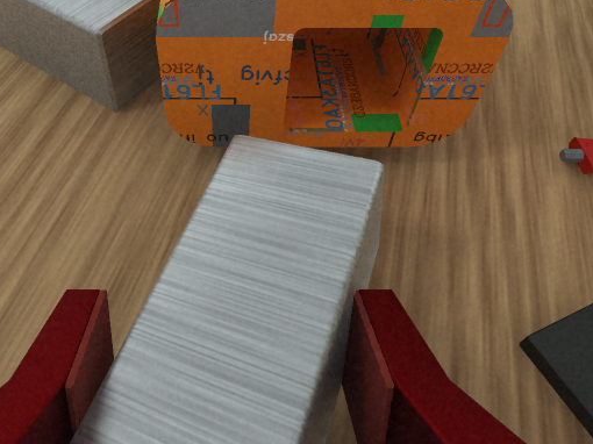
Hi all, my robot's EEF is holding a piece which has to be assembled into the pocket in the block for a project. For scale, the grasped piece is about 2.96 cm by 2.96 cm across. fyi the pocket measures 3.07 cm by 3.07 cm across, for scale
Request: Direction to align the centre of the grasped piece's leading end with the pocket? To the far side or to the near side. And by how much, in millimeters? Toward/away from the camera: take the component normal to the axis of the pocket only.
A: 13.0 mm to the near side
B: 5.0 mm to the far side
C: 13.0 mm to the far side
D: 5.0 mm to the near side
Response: D
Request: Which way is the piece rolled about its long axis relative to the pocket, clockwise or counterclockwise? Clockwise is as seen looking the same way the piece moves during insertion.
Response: Counterclockwise
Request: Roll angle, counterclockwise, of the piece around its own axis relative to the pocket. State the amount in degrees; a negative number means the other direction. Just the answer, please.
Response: 10.3
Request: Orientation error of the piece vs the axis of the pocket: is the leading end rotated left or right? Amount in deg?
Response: 23.0° right
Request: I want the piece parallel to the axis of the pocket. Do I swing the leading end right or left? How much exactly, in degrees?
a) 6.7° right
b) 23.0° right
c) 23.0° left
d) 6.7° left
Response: c
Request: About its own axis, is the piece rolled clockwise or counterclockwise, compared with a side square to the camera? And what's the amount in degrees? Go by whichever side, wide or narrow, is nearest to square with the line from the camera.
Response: 15.4° counterclockwise
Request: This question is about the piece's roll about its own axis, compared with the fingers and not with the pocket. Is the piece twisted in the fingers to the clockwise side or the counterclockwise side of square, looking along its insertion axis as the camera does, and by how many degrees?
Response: the counterclockwise side, 11.0 degrees
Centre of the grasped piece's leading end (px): (310, 190)
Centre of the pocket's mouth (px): (356, 84)
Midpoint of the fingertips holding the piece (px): (229, 338)
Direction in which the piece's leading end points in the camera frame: [0.39, -0.73, 0.56]
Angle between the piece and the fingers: 38.0°
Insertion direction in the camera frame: [0.00, -0.76, 0.65]
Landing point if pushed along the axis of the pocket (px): (299, 111)
